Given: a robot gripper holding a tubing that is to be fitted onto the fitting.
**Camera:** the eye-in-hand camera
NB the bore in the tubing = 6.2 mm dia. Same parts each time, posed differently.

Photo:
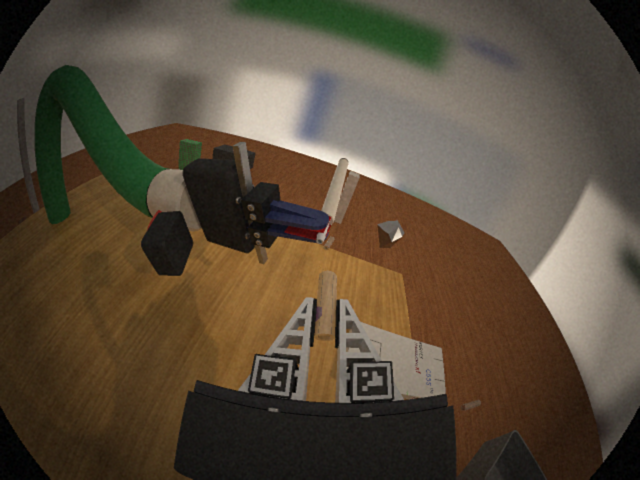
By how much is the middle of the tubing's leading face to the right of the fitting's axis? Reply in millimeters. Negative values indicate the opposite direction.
10.2

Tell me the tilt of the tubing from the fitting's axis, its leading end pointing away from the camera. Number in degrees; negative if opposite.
0

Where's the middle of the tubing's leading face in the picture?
(327, 275)

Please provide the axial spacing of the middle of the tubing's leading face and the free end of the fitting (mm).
26.2

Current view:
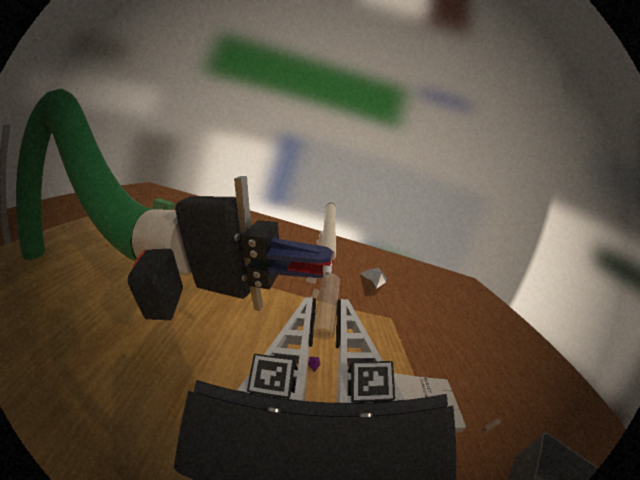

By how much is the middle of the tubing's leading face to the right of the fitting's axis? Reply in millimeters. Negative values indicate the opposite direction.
2.4

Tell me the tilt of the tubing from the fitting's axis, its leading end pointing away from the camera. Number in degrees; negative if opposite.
-8

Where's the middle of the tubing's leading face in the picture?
(330, 279)

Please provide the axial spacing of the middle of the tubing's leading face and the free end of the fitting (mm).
11.2

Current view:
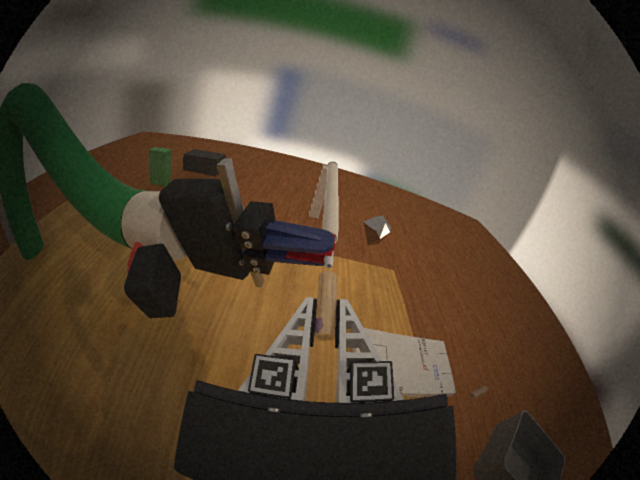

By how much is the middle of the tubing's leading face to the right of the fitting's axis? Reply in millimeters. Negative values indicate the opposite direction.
0.0

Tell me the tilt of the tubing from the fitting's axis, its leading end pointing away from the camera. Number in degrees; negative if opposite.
0

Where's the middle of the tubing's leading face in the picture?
(327, 275)

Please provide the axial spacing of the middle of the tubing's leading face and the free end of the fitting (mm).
7.3

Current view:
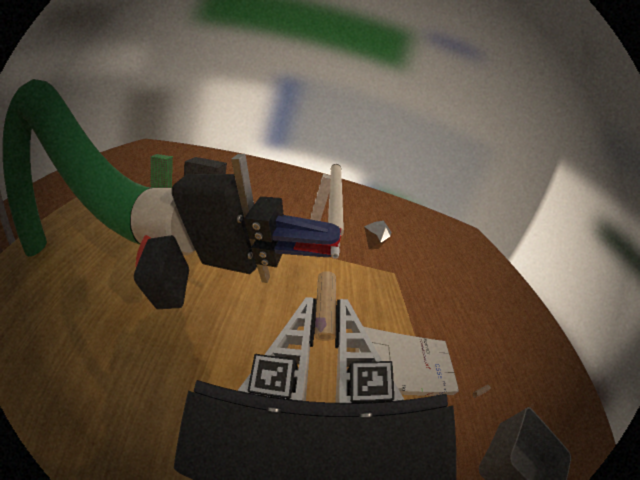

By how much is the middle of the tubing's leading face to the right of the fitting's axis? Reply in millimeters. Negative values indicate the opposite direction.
-4.4

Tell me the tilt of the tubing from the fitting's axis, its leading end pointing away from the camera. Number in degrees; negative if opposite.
0

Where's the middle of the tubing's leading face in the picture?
(326, 276)

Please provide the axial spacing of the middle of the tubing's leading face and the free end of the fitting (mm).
16.3
